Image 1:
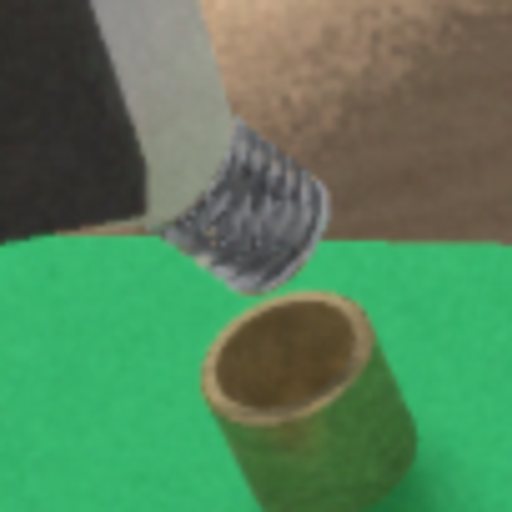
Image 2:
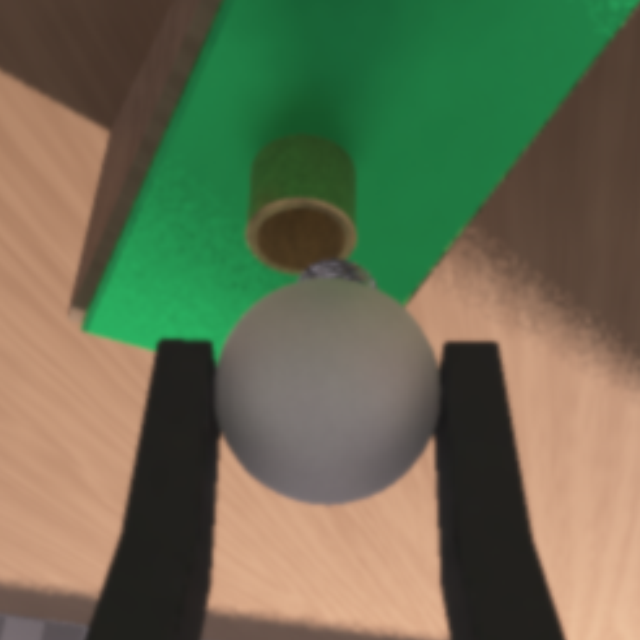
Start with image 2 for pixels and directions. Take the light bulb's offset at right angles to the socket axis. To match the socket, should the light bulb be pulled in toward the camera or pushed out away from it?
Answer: Pulled in
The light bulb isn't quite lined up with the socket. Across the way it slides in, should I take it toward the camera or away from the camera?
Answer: toward
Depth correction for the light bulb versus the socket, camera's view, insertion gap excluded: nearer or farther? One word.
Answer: nearer
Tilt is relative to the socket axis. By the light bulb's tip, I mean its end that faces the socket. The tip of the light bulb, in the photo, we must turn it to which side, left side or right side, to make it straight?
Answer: left
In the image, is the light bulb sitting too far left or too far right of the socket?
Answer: Right
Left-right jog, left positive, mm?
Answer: 5 mm
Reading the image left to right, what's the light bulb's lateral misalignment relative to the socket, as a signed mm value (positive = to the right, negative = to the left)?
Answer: +5 mm
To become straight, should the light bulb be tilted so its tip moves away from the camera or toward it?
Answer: It should be tilted so its tip moves toward the camera.
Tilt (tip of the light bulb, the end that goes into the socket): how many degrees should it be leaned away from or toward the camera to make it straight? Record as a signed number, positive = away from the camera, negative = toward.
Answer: -25°
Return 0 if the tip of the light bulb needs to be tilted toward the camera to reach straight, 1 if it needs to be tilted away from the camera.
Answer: 0
